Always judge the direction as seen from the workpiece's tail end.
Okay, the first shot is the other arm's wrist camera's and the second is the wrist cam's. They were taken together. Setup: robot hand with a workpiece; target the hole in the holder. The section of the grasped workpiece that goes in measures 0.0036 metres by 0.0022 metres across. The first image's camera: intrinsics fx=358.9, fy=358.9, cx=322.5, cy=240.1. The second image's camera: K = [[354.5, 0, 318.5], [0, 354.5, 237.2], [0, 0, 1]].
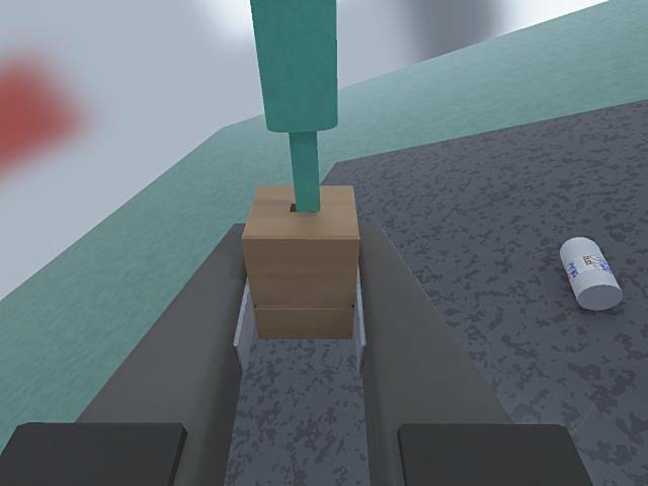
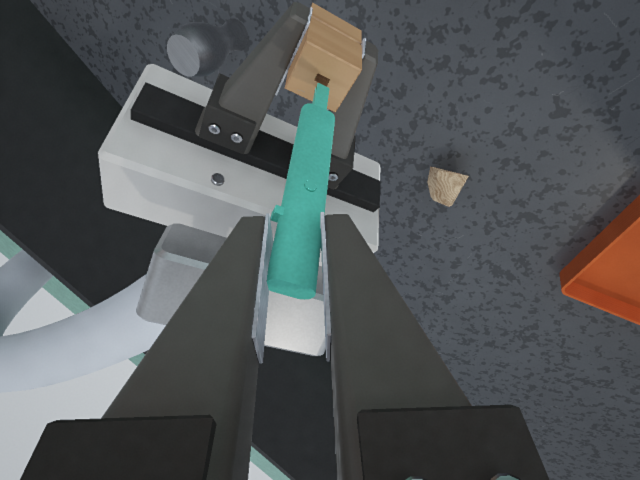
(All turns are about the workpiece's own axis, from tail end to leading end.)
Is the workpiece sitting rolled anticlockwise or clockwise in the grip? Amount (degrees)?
Clockwise, 24.0°
